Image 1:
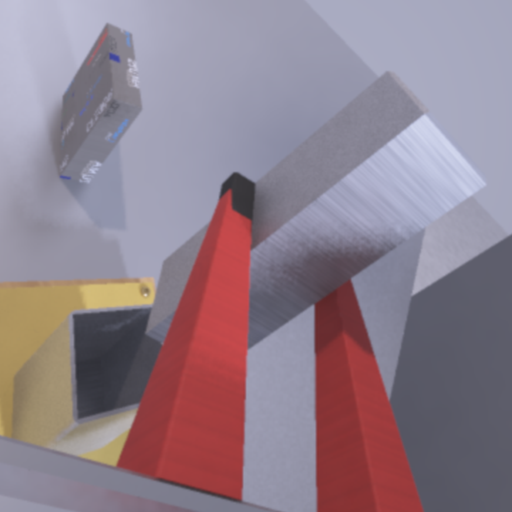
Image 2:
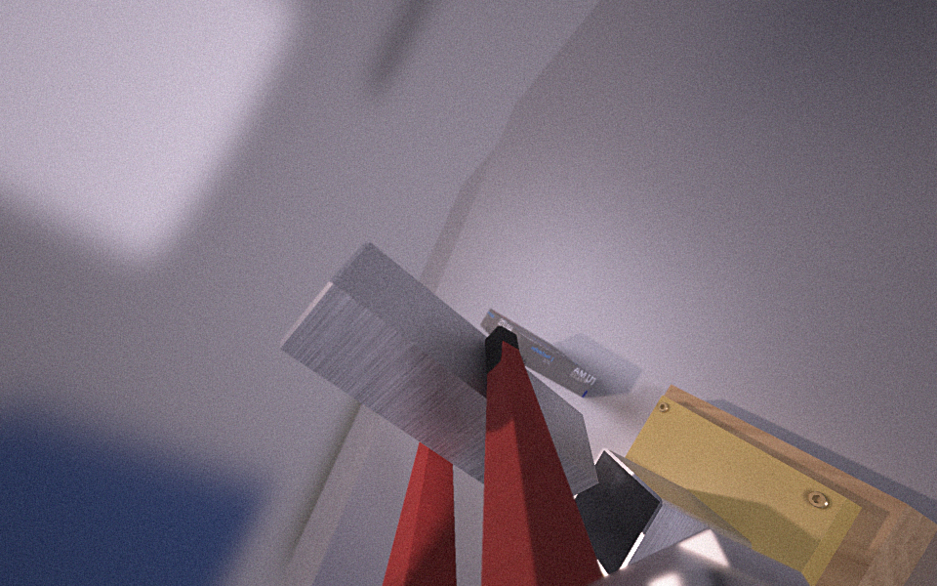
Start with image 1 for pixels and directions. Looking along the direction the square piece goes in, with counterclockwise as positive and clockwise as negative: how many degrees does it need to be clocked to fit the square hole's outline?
27°
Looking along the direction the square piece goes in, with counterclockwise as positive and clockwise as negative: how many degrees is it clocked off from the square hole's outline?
-27°
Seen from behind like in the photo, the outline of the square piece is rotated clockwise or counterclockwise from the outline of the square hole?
clockwise
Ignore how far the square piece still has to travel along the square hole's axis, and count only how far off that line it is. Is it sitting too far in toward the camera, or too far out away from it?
Too far out away from it
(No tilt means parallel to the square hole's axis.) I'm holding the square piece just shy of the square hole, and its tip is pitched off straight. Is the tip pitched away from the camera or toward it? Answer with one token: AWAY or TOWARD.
TOWARD
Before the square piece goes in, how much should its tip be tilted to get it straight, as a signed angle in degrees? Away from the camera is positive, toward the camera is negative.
+9°
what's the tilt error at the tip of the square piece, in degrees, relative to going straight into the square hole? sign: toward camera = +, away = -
+9°
